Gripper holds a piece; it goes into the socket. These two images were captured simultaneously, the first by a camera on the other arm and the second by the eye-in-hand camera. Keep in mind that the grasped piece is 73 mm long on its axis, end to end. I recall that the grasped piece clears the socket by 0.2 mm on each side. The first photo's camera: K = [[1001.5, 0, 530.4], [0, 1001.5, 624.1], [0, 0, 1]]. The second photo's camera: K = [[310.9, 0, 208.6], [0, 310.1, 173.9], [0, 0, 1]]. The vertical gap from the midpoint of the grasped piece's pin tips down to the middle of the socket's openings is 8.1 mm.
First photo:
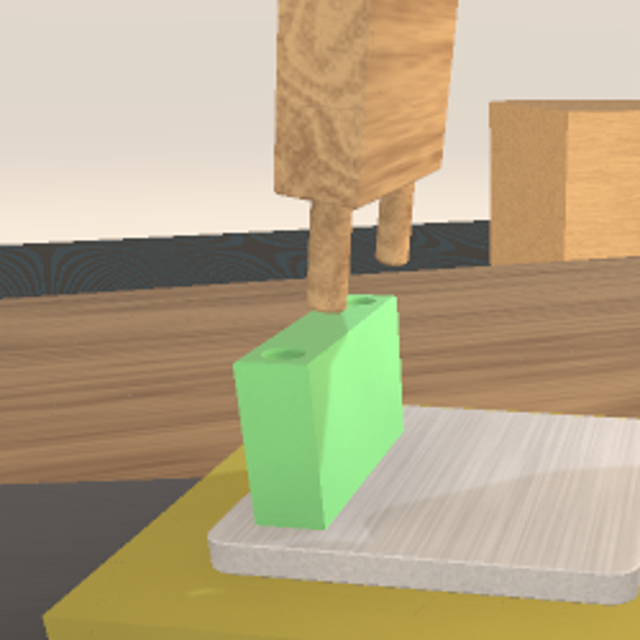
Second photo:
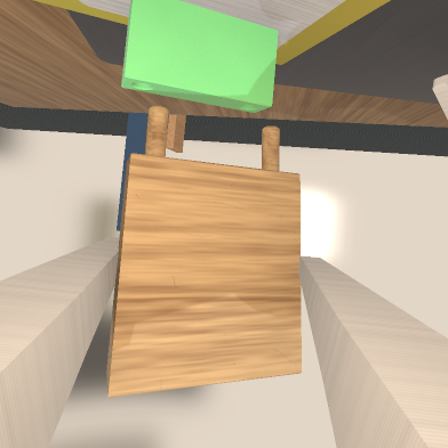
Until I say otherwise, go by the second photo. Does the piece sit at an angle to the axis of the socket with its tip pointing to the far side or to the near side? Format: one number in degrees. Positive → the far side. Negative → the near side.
8.1
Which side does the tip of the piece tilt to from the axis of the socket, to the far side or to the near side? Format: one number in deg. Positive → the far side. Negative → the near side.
8.1
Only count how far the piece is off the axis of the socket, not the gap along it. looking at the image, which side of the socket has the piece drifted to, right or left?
right
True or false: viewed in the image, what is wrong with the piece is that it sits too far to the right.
True
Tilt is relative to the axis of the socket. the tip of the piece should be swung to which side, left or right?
right
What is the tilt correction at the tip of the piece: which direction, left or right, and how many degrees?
Right, 2.4°
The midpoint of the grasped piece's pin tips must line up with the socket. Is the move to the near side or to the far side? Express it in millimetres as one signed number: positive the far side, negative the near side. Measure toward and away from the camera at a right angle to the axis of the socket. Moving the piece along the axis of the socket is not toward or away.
7
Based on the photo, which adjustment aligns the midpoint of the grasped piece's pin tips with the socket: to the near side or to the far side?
Far side
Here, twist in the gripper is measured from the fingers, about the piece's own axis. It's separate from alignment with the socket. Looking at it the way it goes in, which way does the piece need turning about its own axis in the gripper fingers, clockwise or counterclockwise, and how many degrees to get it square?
21.1° counterclockwise
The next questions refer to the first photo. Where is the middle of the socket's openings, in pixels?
(324,324)
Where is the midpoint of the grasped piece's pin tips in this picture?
(362,283)
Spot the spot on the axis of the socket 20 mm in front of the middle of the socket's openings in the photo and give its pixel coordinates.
(312,200)
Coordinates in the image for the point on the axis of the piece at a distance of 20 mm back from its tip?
(371,150)
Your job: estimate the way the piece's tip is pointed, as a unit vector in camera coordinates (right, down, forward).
[-0.16, 0.85, 0.51]
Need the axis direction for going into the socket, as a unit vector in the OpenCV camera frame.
[-0.01, 0.87, 0.50]
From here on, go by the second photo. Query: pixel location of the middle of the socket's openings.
(198,97)
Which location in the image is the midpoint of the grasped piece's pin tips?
(218,118)
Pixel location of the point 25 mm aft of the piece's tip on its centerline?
(215,197)
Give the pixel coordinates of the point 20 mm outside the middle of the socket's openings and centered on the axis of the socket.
(193,156)
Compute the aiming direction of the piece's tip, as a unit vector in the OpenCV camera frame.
[0.05, -0.98, 0.18]
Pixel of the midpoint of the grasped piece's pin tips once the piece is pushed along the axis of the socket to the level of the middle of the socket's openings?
(220,93)
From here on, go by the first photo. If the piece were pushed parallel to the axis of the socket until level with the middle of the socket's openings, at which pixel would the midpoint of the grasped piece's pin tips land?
(365,333)
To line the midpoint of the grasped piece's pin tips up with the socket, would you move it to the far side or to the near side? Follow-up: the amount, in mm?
7 mm to the far side
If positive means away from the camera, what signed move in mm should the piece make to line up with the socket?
+7 mm
